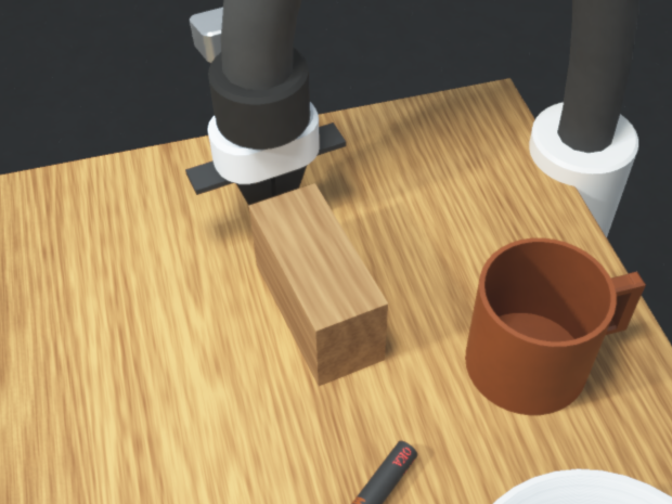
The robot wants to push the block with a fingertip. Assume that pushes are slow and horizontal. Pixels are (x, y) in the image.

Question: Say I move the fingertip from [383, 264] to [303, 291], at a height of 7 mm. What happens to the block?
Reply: It slides, and turns counterclockwise by about 35° (seen from above).
